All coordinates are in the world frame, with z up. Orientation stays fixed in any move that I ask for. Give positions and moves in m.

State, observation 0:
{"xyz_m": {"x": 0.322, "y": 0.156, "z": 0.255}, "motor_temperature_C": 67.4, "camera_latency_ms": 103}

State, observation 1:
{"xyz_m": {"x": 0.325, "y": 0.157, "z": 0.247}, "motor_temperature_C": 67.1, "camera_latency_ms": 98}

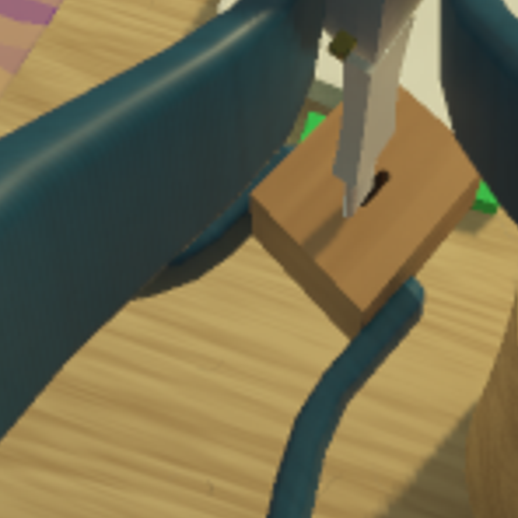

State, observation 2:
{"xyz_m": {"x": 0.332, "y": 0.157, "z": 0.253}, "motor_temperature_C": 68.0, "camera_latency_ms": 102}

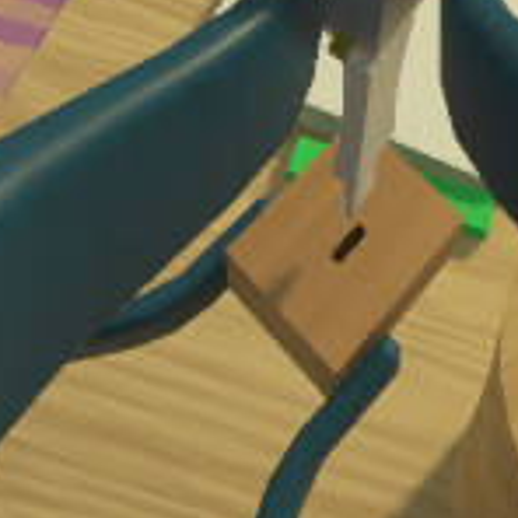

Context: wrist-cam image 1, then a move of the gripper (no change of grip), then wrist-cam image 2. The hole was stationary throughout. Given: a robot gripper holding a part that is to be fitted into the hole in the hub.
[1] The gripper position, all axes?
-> {"x": 0.332, "y": 0.157, "z": 0.253}

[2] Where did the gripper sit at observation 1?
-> {"x": 0.325, "y": 0.157, "z": 0.247}
